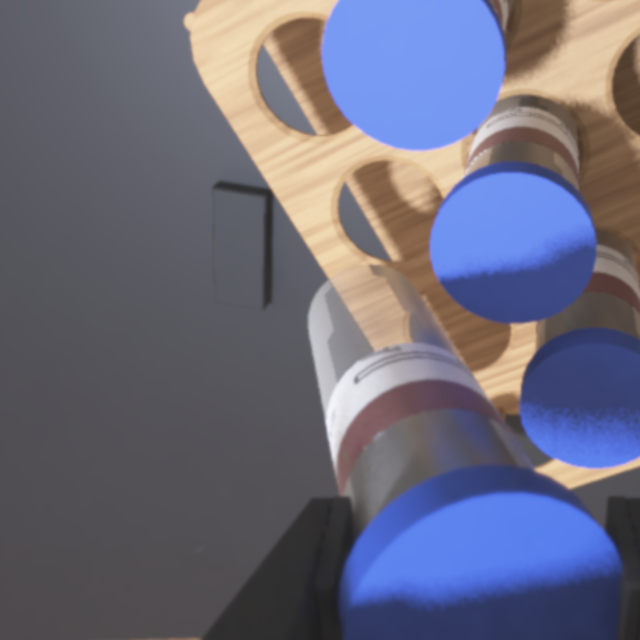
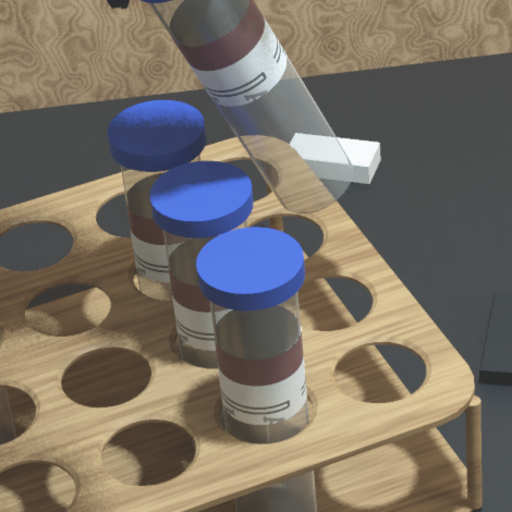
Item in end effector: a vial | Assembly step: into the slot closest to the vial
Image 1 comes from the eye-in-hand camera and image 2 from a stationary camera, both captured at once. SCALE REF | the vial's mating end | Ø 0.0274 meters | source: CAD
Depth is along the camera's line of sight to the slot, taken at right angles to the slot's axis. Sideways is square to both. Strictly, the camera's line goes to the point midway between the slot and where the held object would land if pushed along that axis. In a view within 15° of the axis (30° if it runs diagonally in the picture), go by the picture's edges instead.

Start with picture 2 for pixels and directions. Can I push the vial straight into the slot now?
Not yet. Tilt the vial's tail end 20° to the right and 9° away from the viewer, pivoting on its tip. Shift the vial 0.90 cm toward the viewer. Then guide it straight in.

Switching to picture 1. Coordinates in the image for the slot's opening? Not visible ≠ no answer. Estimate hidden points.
(390, 214)

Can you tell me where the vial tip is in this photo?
(367, 319)

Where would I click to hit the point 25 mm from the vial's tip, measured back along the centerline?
(382, 356)

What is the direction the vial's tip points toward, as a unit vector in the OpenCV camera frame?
[-0.25, -0.28, 0.93]

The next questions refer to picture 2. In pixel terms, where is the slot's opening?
(328, 299)

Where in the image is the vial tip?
(316, 183)

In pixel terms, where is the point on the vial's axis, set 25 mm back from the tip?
(285, 135)

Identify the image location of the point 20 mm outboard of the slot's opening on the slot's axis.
(324, 254)

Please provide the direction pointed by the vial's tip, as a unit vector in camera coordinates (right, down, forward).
[0.43, 0.59, 0.68]

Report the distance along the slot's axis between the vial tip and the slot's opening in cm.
4.31 cm

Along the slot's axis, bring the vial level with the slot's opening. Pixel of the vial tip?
(324, 283)

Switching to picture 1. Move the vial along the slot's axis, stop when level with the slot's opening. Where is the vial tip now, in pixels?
(398, 244)

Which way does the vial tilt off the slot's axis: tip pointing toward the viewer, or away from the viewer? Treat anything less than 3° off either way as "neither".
Away

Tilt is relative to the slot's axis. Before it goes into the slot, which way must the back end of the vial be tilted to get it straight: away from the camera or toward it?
The back end must be tilted 18° away from the camera.
